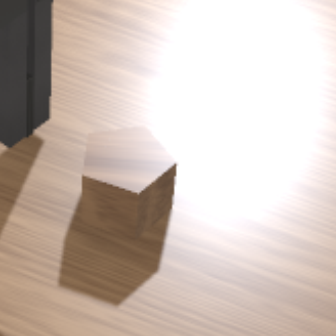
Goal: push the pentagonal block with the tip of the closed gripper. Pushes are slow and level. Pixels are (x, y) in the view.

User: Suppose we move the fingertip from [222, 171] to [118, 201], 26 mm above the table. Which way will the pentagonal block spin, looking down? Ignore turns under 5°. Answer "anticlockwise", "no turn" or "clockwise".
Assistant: clockwise
